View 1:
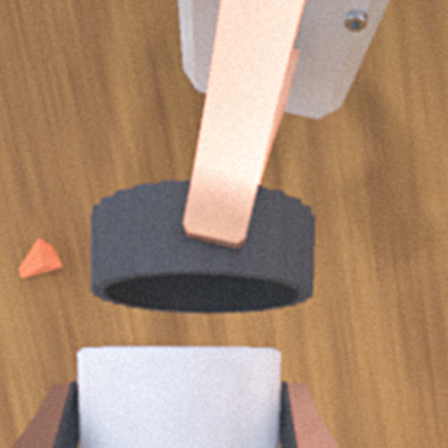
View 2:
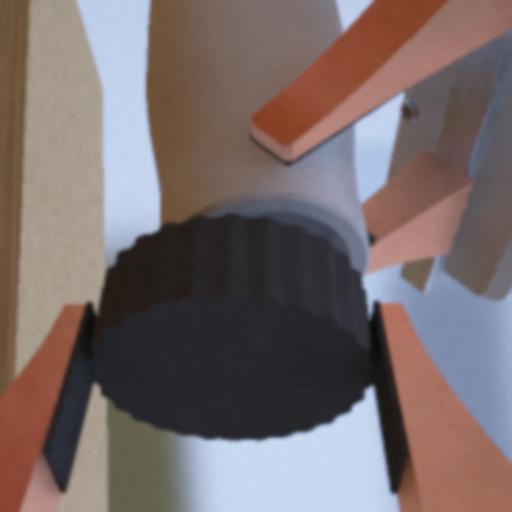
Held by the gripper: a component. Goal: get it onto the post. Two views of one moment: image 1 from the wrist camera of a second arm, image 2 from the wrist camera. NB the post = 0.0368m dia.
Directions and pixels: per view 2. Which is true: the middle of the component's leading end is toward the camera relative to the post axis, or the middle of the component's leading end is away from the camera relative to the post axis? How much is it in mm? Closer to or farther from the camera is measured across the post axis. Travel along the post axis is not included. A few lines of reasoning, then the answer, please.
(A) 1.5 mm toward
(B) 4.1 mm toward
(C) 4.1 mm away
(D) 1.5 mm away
View 2: leading end at (234, 308), post at (265, 273)
View 1: leading end at (202, 296), post at (180, 349)
Let g be the gap along the axis, d the offset away from view 2's camera, and s the offset to the right in view 2
s ≈ -5.6 mm
In view 2 it looks 5.1 mm out along the axis: 0.78 g + 0.63 d + 0.02 s = 5.1
In view 1 it looks 4.3 mm across the axis (right is positive): -1.0 d - 0.03 s = 4.3
Solving: g = 10.0 mm, d = -4.1 mm
=> B

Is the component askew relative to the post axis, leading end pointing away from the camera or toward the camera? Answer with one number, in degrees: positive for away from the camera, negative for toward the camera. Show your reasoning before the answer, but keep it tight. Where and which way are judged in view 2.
Leading end at (234, 308)
10 mm back along its center line: (232, 361)
If it were straight, that would be at (237, 361)
The difference has a component of 0.5 px toward the camera
At about 3.42 px/mm, that's 0.5 / 3.42 = 0.1 mm
Its rear end leans asin(0.1 / 10) = 1° that way, so its leading end points away from the camera
=> +1

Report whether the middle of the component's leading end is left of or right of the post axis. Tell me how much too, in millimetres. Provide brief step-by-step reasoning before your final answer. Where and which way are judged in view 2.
Leading end at (234, 308), post at (265, 273)
Gap along the axis ≈ 10.1 mm
Pushed straight on, it lands at (231, 260)
Its miss has a component of 32.3 px left
Scale that way ≈ 5.81 px/mm
Offset = 32.3 / 5.81 = 5.6 mm
=> left, 5.6 mm
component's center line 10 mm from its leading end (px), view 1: (202, 243)
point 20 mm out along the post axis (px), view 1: (179, 236)
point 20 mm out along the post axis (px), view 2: (273, 371)
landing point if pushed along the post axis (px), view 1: (202, 349)

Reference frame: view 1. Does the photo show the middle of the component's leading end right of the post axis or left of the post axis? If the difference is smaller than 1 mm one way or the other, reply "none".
right

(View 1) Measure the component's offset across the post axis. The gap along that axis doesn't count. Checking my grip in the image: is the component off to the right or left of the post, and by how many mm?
Right, 4.2 mm
